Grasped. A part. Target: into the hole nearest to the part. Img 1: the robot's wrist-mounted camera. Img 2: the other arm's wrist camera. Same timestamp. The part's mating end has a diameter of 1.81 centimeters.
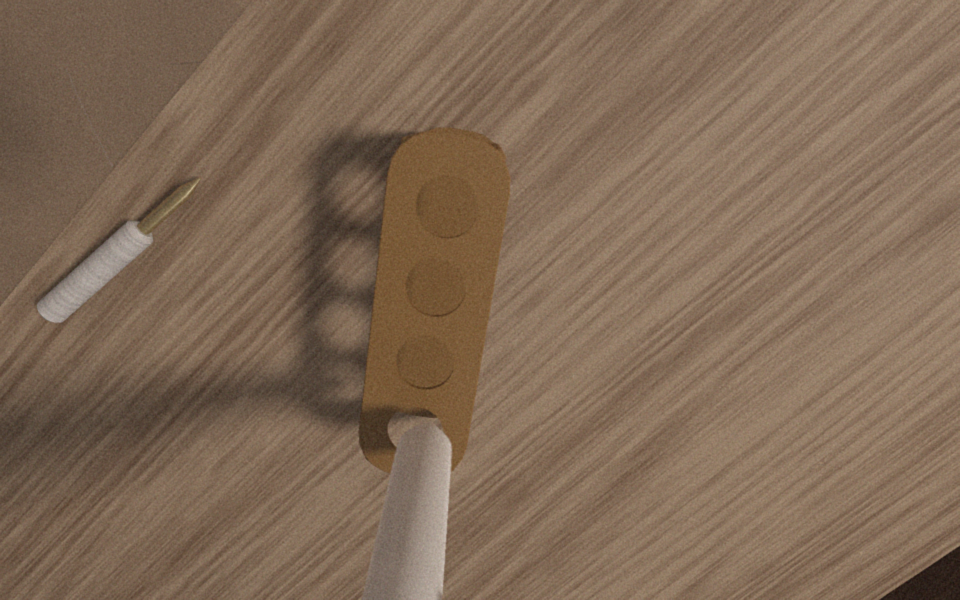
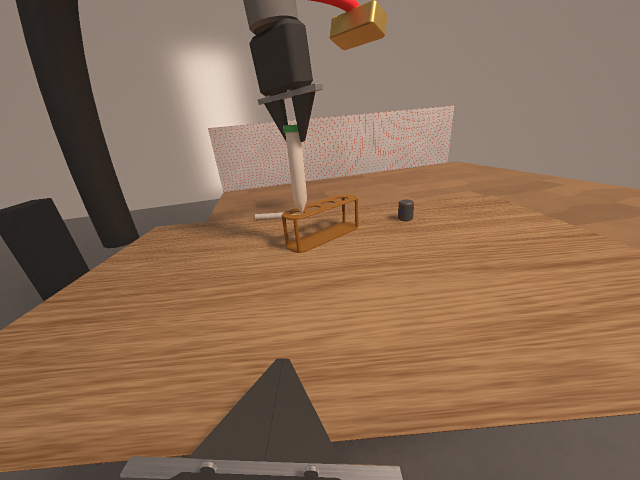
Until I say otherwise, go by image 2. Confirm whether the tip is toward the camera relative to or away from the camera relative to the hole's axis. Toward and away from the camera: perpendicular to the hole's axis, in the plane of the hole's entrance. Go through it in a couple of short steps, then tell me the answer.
Image 2: tip at (301, 211), hole at (297, 213)
Image 1: tip at (427, 426), hole at (415, 432)
Let g be the gap along the axis, d the offset away from image 2's camera, and s the offset to the right in image 2
s ≈ 5.8 mm
In image 2 it looks 1.1 mm out along the axis: 0.95 g + 0.31 d = 1.1
In image 1 it looks 4.0 mm across the axis (right is positive): -0.87 d + 0.5 s = 4.0
Solving: g = 1.6 mm, d = -1.3 mm
So: Toward
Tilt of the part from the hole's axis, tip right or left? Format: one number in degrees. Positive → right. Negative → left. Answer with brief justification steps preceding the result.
Tip at (301, 211)
50 mm back along its center line: (297, 173)
If it were straight, that would be at (297, 173)
The difference has a component of 0.4 px right
At about 0.8 px/mm, that's 0.4 / 0.8 = 0.5 mm
Its back end leans asin(0.5 / 50) = 1° that way, so its tip points left
So: -1
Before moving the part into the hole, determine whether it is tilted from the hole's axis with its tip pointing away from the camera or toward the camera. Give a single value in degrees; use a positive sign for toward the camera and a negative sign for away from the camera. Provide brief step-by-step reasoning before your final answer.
If it were straight, the part would be seen about 72° from end-on
It's seen about 71° from end-on
Its back end leans 72 - 71 = 1° toward the camera, so its tip points away from the camera
So: -1
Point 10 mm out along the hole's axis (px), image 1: (412, 447)
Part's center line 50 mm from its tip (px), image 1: (414, 514)
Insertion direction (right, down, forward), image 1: [0.00, -0.29, 0.96]
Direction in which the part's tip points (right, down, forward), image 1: [-0.01, -0.29, 0.96]
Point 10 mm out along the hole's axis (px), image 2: (296, 205)
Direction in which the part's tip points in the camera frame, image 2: [0.08, 0.91, 0.41]
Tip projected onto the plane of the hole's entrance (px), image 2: (301, 212)
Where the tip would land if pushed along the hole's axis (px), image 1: (428, 423)
